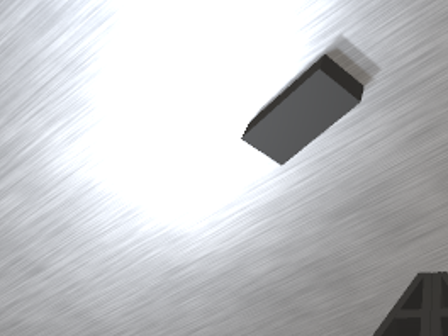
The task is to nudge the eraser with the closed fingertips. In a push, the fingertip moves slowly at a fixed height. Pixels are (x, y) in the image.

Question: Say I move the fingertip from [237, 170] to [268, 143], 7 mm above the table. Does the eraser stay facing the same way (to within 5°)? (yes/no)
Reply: yes
